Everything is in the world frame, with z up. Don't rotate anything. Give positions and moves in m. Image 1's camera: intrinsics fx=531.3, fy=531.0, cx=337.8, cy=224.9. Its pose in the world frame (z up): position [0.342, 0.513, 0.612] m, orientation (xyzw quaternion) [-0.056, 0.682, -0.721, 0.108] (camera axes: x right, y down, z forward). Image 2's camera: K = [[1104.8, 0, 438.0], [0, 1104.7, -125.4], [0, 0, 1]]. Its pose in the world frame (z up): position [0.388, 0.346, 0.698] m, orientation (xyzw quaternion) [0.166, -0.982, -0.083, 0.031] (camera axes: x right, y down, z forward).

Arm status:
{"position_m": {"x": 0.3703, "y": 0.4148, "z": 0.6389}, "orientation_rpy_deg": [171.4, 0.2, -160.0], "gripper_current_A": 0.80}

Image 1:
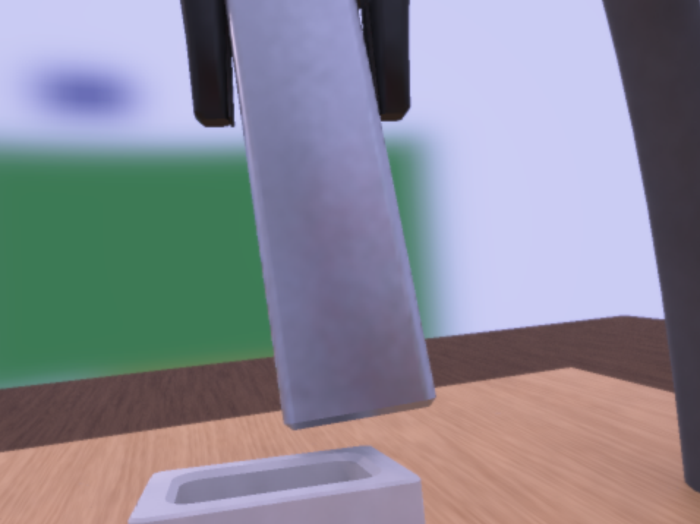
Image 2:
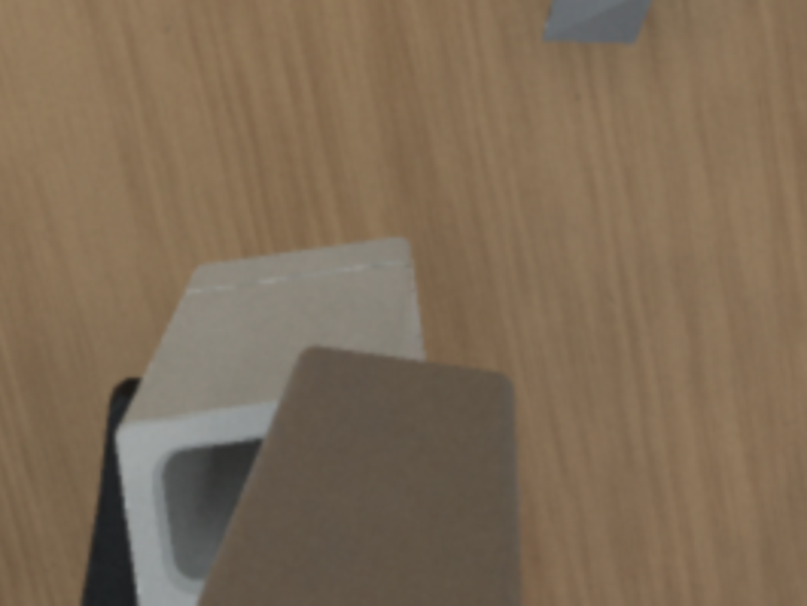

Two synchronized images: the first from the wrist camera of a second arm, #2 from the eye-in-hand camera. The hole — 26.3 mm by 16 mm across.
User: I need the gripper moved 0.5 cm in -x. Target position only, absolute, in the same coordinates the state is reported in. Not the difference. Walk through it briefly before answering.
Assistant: Now at {"x": 0.3703, "y": 0.4148, "z": 0.6389}
Move by {"x": -0.0050, "y": 0.0000, "z": 0.0000}
x: 0.3703 - 0.0050 = 0.3653
y: 0.4148 + 0.0000 = 0.4148
z: 0.6389 + 0.0000 = 0.6389
So: {"x": 0.3653, "y": 0.4148, "z": 0.6389}
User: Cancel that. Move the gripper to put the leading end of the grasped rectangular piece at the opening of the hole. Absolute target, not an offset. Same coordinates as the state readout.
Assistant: {"x": 0.3795, "y": 0.4326, "z": 0.6357}
